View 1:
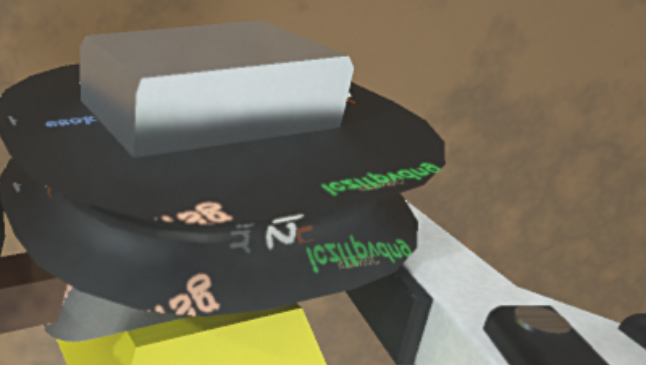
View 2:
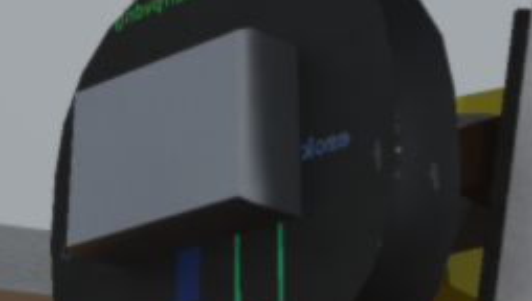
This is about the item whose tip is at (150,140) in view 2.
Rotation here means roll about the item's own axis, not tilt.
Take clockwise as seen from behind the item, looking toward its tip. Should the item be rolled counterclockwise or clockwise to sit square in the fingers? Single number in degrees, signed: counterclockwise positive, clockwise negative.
18
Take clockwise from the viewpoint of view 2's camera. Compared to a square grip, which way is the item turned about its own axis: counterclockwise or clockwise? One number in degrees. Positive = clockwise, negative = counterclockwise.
-18
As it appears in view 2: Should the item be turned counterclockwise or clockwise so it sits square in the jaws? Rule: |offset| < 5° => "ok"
Clockwise
